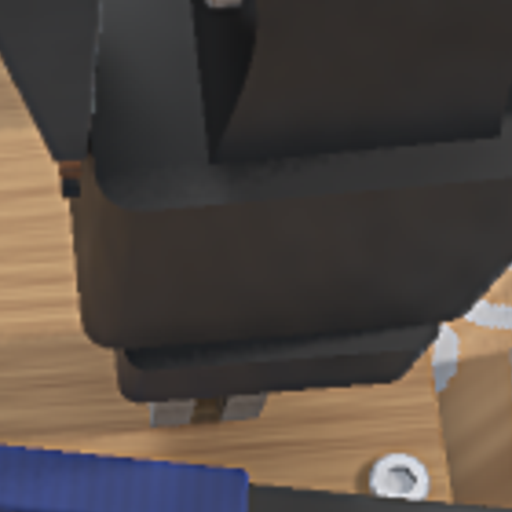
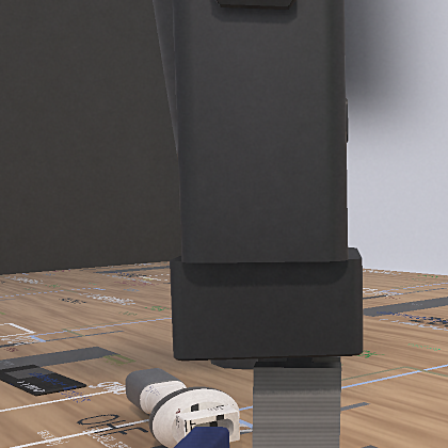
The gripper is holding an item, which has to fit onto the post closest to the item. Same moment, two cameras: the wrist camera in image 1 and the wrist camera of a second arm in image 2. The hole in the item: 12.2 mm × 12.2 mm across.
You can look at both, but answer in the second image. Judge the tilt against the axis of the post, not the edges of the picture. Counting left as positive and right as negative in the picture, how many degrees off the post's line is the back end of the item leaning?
2°
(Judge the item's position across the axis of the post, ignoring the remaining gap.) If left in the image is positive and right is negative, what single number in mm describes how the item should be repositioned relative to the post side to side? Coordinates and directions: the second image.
-3 mm
